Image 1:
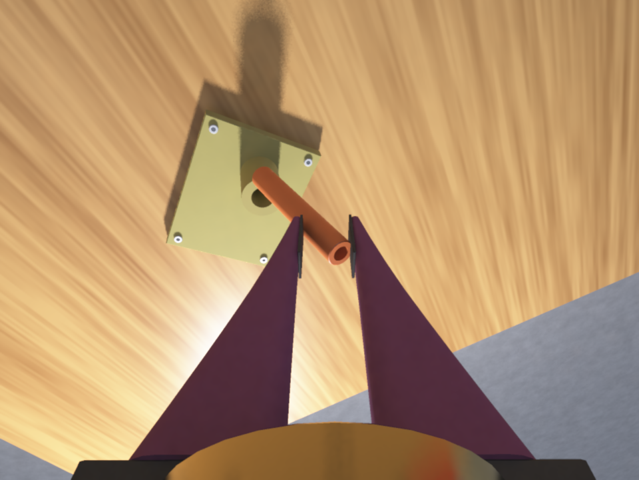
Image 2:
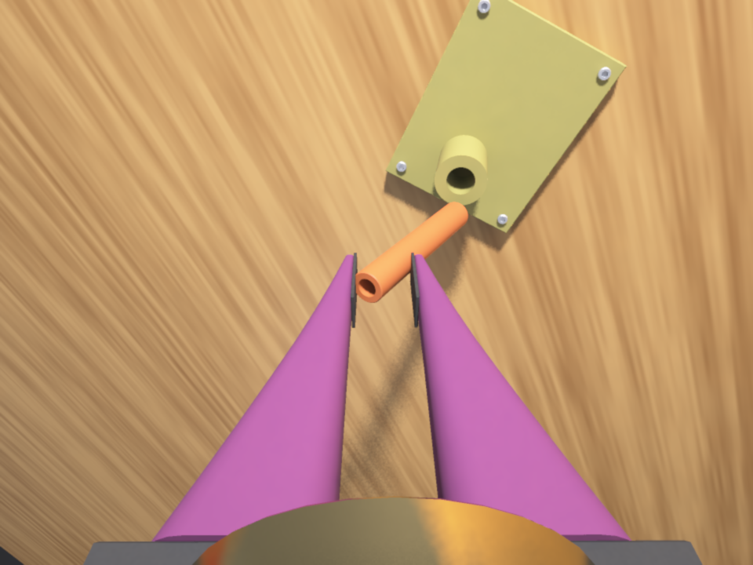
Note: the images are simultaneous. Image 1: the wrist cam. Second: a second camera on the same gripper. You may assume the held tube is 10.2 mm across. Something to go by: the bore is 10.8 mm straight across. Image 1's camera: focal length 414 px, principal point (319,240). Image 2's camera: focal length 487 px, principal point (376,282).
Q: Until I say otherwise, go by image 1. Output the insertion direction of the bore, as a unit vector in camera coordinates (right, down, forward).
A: [-0.18, -0.57, 0.80]
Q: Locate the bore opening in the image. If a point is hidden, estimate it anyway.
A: (262,197)
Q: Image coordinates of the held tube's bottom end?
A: (262,177)
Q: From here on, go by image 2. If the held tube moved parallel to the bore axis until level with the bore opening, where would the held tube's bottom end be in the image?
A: (455,211)
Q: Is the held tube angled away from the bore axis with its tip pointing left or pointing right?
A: right
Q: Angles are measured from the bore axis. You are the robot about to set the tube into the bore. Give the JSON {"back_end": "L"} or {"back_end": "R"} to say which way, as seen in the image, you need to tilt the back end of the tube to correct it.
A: {"back_end": "R"}
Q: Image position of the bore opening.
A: (460,180)
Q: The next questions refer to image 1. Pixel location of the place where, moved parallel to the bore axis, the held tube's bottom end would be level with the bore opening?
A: (262,173)
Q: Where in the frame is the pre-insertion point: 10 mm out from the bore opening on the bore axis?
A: (264,208)
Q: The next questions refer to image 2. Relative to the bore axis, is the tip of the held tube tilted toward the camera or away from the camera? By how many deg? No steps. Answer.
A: 2° away
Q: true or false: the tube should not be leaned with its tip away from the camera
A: true
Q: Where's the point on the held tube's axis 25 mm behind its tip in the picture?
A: (426,238)
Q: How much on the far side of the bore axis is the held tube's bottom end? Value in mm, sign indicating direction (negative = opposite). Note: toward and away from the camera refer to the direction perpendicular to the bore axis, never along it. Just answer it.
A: 12.5
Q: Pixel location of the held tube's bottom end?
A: (455,214)
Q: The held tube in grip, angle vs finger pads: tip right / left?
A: right
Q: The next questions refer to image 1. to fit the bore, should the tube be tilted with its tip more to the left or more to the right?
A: right
